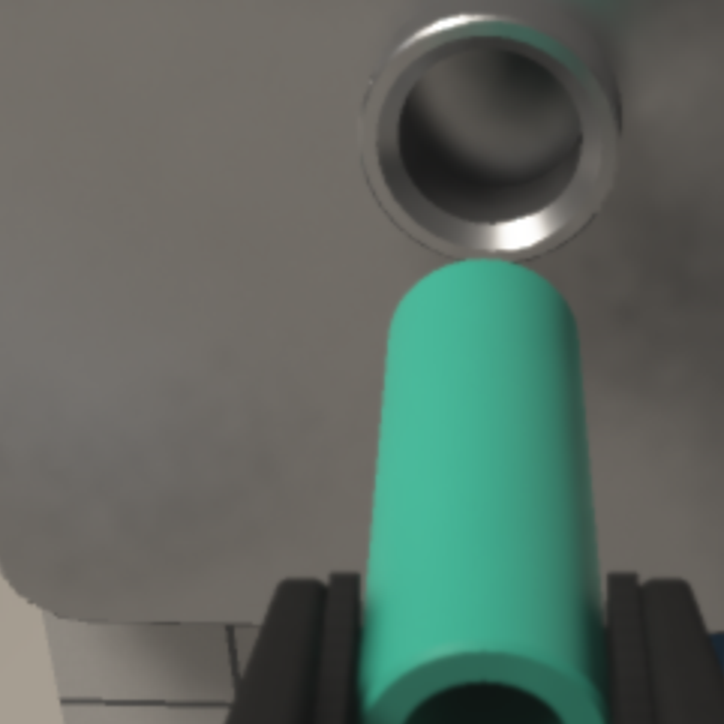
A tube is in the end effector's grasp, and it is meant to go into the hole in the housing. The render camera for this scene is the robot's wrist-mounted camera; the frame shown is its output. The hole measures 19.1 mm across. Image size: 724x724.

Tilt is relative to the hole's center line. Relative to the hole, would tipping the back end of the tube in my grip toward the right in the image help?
No
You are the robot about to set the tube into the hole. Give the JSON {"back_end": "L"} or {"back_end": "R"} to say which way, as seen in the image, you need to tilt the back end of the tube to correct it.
{"back_end": "L"}
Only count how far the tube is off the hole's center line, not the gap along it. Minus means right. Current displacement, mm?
-2.9 mm
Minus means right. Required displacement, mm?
2.9 mm
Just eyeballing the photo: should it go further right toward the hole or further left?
It should go further left.
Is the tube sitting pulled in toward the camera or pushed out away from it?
Pushed out away from the camera, 8.3 mm.
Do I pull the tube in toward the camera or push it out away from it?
Pull it in toward the camera, 8.3 mm.
